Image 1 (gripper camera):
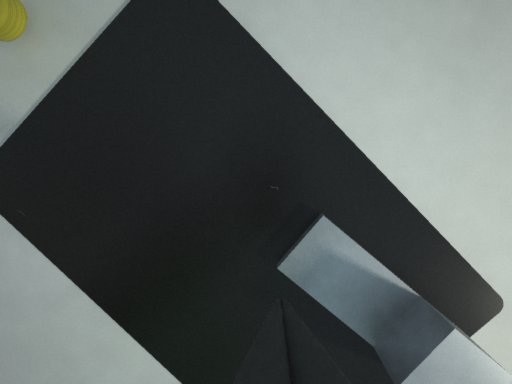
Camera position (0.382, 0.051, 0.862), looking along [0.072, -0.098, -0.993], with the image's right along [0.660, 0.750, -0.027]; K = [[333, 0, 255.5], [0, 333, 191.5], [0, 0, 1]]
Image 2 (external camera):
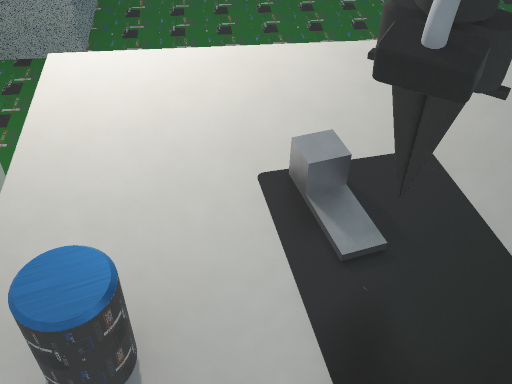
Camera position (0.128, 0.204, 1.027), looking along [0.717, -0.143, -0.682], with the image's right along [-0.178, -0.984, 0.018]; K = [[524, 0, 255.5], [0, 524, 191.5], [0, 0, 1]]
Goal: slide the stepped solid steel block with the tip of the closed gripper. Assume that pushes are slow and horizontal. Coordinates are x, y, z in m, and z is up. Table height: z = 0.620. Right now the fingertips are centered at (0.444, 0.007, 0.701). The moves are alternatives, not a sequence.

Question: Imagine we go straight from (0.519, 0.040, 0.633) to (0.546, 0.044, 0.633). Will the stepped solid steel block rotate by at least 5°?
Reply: No

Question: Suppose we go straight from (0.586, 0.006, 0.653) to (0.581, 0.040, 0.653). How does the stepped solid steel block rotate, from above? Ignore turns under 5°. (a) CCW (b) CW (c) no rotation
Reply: a

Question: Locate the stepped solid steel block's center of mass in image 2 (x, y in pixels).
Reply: (325, 178)

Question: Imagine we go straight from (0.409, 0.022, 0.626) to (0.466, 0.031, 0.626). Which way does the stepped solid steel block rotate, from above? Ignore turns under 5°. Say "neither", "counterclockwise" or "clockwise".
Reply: neither

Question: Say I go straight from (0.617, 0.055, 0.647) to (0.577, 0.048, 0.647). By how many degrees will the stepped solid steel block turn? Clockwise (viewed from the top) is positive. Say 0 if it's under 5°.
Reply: 0

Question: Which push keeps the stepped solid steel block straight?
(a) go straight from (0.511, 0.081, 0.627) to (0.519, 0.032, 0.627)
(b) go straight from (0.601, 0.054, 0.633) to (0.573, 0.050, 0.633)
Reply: (b)

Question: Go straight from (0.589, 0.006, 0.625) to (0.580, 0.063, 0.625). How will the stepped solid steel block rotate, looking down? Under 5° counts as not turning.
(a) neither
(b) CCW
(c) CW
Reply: b

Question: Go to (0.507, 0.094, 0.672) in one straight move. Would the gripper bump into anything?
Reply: No.

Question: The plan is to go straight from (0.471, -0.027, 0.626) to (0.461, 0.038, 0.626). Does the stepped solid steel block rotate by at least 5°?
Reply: Yes.

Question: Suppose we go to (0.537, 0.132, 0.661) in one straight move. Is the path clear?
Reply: Yes.
